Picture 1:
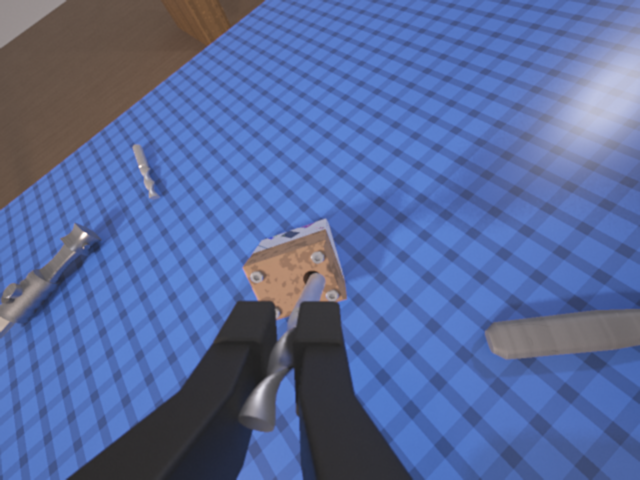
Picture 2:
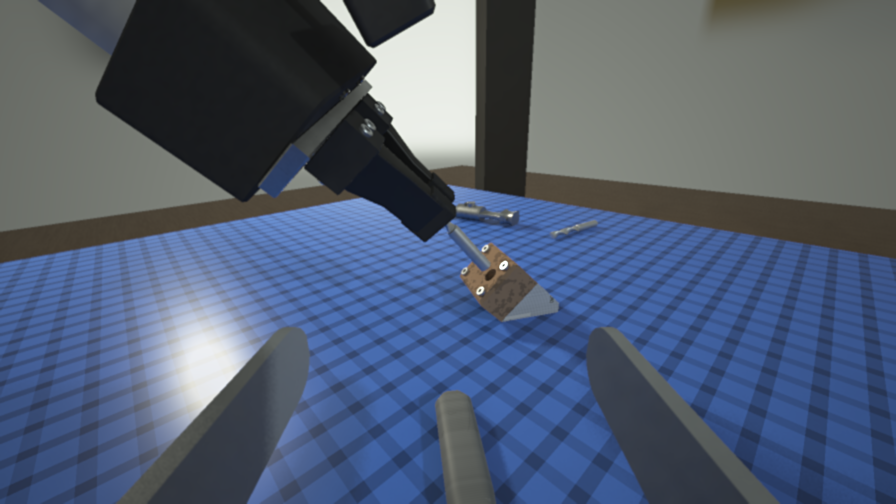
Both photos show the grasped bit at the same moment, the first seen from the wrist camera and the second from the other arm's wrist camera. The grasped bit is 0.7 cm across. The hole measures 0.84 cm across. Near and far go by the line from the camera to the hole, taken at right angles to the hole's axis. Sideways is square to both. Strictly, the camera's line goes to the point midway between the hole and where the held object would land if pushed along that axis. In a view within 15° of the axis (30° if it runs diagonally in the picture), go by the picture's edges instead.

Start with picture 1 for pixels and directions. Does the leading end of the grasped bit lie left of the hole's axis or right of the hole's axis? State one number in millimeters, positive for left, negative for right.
-2
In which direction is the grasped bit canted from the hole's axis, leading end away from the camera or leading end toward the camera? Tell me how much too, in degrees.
Away, 3 deg
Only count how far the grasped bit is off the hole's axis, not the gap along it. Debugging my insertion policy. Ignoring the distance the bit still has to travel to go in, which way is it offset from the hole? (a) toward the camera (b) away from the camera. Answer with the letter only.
a
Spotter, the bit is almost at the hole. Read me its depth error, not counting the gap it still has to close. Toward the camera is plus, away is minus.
+3 mm
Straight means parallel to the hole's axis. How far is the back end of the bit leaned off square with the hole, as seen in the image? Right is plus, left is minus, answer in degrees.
-8°
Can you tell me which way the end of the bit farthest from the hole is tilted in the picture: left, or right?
Left
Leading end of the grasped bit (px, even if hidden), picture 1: (317, 280)
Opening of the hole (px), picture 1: (312, 279)
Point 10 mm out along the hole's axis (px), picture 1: (311, 289)
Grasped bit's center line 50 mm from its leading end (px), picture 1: (282, 361)
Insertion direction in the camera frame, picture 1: [0.03, -0.32, 0.95]
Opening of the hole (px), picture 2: (490, 274)
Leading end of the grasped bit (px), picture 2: (486, 267)
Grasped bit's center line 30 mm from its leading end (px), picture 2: (451, 229)
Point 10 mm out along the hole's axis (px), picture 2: (478, 264)
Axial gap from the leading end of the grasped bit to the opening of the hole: 7 mm
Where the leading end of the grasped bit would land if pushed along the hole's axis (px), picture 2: (494, 274)
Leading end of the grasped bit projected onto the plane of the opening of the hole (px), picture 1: (318, 273)
